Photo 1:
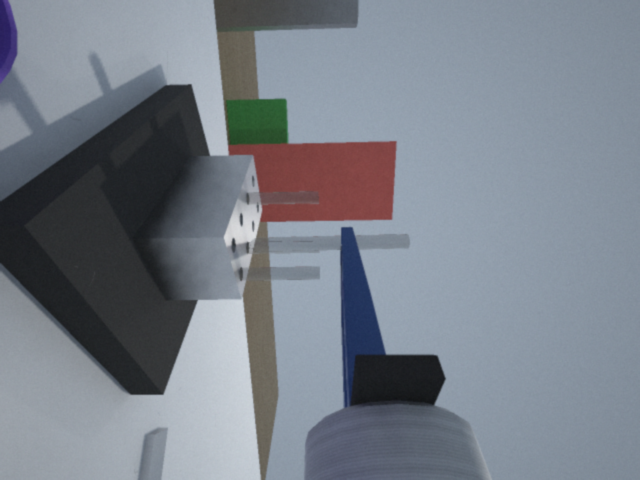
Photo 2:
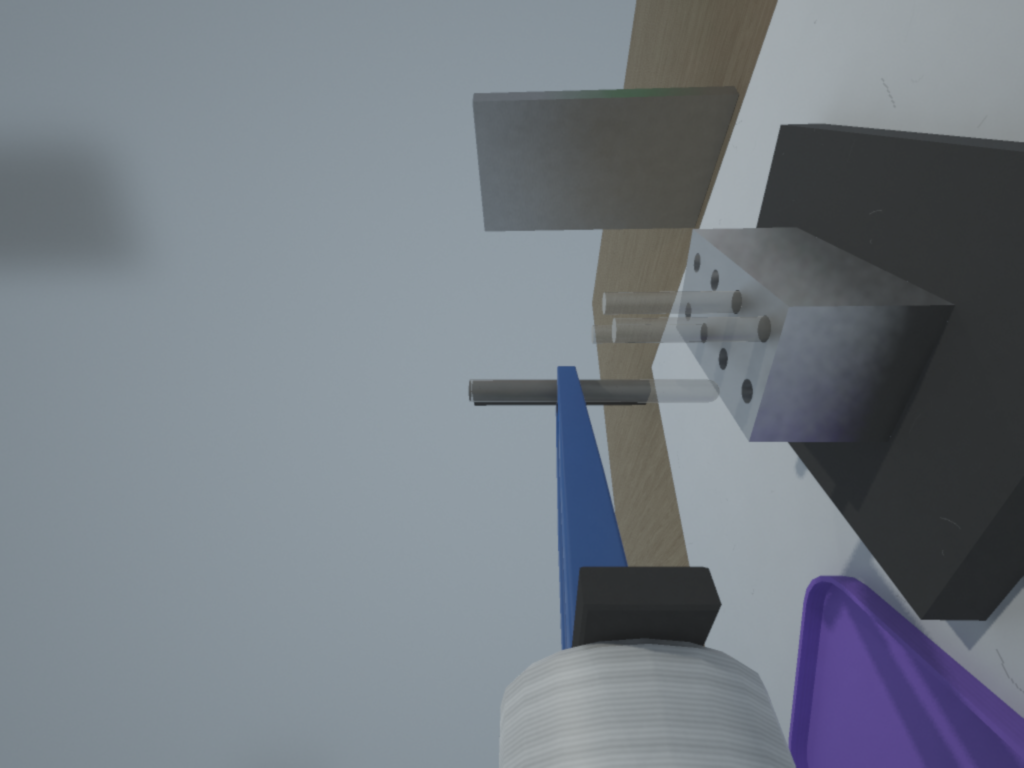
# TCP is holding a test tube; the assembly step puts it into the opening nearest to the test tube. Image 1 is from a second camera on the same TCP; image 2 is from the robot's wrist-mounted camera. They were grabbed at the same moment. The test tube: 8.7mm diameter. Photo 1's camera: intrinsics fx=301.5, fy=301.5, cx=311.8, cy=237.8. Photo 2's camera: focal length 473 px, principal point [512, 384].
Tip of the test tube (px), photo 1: [250, 244]
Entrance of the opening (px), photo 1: [233, 245]
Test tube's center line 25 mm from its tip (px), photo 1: [291, 243]
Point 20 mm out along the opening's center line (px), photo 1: [266, 244]
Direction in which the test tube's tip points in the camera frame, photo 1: [-1.00, 0.02, 0.01]
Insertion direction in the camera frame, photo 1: [-1.00, 0.02, 0.02]
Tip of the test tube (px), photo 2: [718, 391]
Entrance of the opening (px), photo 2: [747, 391]
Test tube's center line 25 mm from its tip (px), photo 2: [652, 390]
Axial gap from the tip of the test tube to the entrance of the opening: 10.5 mm
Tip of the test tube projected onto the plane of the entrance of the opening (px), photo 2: [746, 390]
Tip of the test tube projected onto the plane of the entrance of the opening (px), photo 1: [233, 245]
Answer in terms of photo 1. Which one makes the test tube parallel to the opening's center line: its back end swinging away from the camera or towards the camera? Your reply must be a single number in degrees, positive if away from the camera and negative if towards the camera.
0
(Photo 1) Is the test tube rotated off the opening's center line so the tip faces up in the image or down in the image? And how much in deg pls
0 deg
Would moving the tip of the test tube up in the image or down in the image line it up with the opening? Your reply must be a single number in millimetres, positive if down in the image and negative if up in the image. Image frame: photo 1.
0.1
